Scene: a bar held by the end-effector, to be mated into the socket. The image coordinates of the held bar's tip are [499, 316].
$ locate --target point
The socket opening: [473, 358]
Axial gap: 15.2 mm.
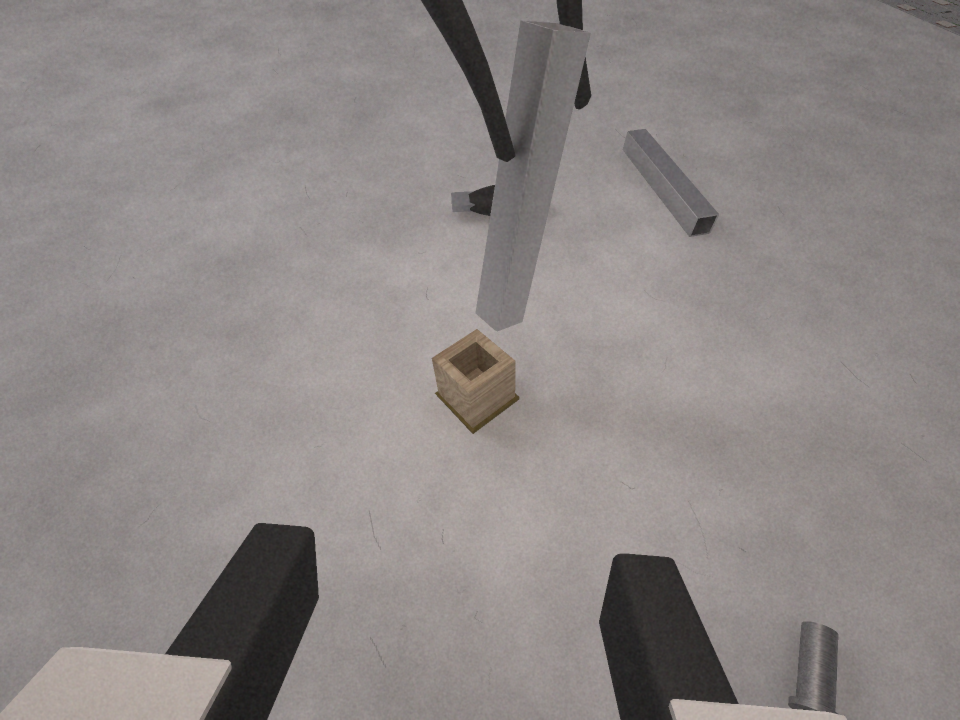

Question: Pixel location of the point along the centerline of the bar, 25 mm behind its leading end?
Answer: [509, 264]

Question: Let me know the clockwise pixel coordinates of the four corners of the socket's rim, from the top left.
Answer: [447, 357], [475, 339], [498, 359], [470, 379]

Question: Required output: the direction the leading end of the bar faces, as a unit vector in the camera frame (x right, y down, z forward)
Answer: [-0.13, 0.75, 0.65]

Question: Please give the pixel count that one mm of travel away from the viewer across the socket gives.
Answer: 1.8

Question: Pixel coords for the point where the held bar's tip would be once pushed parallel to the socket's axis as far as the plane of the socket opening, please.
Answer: [499, 341]

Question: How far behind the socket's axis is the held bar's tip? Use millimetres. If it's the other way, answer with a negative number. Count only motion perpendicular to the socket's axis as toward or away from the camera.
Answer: +9

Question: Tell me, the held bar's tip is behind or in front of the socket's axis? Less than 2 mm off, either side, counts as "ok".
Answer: behind

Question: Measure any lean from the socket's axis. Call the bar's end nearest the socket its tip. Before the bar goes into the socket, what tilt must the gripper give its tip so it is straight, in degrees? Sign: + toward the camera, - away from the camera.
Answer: -9°

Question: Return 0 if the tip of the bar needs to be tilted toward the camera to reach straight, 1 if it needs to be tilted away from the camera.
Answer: 1

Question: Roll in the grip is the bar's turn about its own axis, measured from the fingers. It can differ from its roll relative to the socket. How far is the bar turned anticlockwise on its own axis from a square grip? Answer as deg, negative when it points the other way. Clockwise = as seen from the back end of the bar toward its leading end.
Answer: +1

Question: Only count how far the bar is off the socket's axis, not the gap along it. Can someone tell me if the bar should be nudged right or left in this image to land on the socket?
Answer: It should be nudged left.

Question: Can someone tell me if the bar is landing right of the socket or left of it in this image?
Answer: It's landing right of it.
